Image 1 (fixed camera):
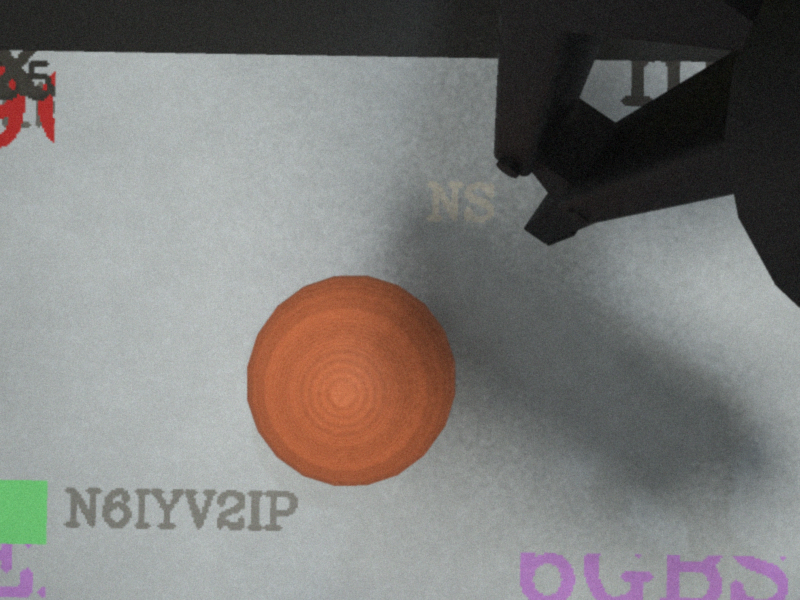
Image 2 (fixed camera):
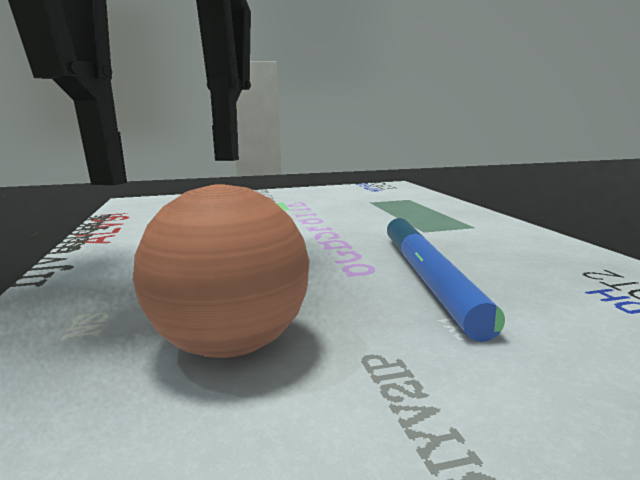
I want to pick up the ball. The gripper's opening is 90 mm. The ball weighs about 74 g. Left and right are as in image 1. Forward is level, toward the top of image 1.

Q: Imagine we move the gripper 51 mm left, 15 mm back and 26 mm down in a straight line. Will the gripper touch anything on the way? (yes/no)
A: yes
